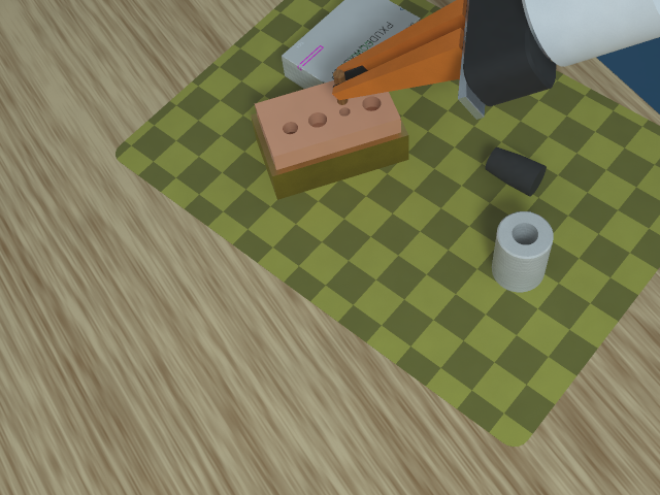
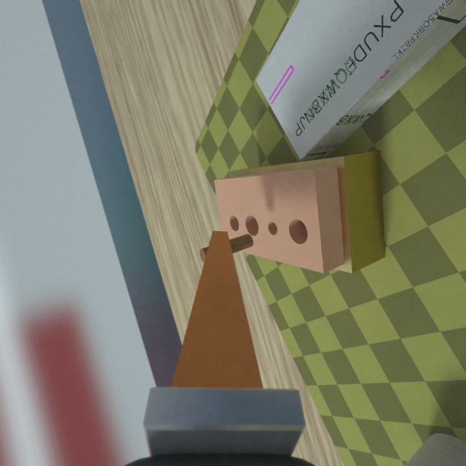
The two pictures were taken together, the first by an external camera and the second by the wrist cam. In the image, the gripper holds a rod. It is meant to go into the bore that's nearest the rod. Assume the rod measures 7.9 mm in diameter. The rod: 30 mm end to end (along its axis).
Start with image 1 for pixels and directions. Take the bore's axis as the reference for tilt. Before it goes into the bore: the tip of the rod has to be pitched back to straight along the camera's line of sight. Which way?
Toward the lens
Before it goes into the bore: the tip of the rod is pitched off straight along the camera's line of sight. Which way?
Away from the lens
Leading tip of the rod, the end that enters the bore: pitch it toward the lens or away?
Toward the lens
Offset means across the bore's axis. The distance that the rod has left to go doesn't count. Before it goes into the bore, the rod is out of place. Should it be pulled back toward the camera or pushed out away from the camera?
Pushed out
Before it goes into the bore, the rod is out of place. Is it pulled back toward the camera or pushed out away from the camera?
Pulled back
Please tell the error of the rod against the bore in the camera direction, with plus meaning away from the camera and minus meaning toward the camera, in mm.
-3 mm
